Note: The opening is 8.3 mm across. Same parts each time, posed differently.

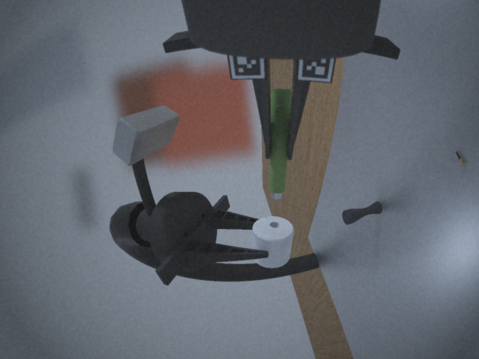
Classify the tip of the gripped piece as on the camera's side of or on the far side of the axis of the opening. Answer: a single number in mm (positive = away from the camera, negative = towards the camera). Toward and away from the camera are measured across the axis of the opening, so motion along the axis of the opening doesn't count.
0
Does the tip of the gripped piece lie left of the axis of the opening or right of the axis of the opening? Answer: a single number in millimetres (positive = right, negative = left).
0
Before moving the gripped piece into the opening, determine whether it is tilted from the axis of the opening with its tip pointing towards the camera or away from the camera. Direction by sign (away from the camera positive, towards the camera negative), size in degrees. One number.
0
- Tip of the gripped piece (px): (276, 196)
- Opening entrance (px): (274, 224)
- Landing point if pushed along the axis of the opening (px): (274, 224)

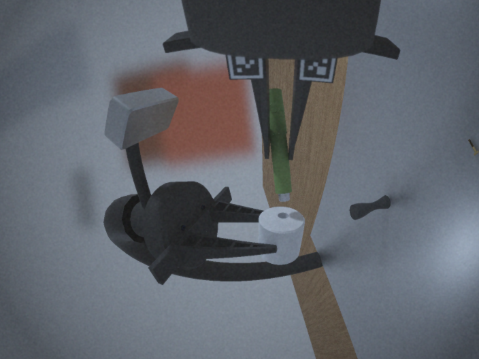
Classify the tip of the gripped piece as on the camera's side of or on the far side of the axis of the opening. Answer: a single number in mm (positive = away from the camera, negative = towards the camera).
3
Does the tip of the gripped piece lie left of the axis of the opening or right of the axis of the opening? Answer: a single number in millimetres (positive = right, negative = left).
0
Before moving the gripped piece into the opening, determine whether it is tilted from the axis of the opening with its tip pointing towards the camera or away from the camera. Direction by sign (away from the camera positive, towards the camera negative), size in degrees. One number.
-15
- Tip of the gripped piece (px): (284, 200)
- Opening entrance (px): (283, 215)
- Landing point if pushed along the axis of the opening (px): (283, 213)

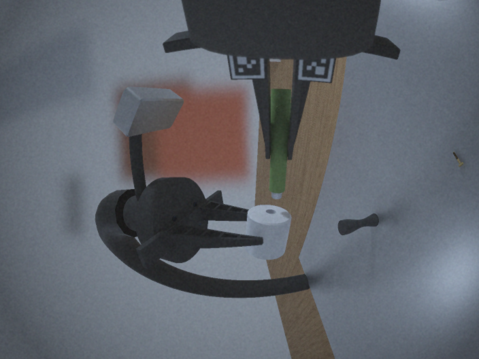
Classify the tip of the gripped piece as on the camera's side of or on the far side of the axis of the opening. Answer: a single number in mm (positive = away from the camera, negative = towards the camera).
2
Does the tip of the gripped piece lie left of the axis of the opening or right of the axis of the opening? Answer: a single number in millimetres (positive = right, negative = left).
3
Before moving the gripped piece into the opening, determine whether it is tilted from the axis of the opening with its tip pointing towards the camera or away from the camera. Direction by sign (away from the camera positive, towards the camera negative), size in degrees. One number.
8
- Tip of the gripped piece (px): (276, 196)
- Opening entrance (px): (270, 211)
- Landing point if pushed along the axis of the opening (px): (274, 210)

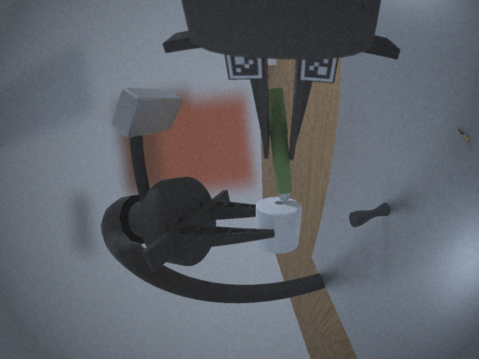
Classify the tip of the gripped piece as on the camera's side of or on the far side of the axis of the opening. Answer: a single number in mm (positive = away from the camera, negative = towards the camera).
2
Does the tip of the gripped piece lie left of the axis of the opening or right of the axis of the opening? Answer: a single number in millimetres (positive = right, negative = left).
3
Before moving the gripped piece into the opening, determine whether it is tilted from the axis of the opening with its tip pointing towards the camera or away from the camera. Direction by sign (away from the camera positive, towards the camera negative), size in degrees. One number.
3
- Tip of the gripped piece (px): (284, 198)
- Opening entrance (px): (280, 202)
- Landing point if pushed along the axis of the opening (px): (284, 201)

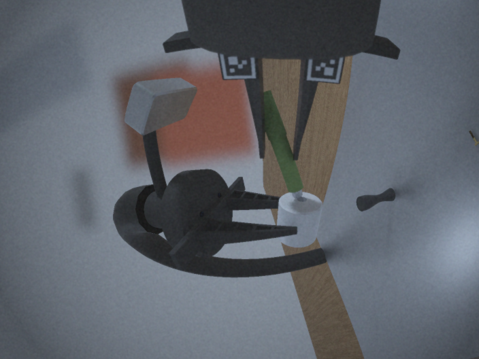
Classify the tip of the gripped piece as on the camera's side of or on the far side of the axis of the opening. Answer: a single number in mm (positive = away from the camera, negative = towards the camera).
-1
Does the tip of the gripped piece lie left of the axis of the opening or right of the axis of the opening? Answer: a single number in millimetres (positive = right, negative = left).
-3
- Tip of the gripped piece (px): (298, 195)
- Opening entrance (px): (301, 199)
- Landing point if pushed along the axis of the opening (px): (297, 199)

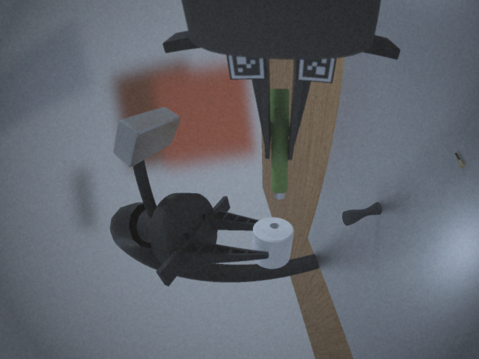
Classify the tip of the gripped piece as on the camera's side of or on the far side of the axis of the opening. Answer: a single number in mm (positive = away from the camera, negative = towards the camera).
-1
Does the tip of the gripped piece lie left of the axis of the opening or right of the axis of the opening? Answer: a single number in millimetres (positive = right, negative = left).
2
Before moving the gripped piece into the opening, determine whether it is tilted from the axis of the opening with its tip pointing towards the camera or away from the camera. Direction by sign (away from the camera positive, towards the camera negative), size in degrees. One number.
0
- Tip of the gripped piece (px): (279, 197)
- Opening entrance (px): (274, 225)
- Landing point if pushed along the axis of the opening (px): (277, 226)

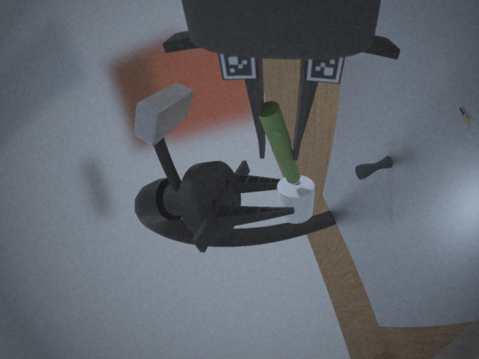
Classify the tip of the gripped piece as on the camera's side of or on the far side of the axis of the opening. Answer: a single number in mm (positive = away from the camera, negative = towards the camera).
-9
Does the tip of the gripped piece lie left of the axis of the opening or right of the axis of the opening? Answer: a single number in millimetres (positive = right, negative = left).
-2
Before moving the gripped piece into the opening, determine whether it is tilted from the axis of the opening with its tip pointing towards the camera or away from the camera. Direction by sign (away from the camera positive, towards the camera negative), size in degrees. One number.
25
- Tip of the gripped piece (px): (294, 180)
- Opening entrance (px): (296, 182)
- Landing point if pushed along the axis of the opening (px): (294, 188)

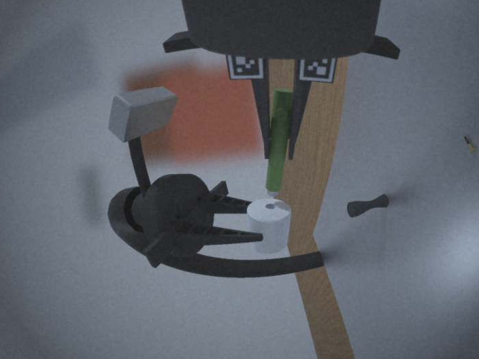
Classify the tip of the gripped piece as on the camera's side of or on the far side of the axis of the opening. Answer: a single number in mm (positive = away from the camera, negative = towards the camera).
7
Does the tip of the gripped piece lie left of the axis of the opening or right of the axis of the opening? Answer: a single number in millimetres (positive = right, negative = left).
1
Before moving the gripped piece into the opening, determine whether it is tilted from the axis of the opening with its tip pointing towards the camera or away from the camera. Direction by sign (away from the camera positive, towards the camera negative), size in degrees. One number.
8
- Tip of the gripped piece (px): (272, 193)
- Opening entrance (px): (270, 206)
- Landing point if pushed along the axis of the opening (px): (271, 201)
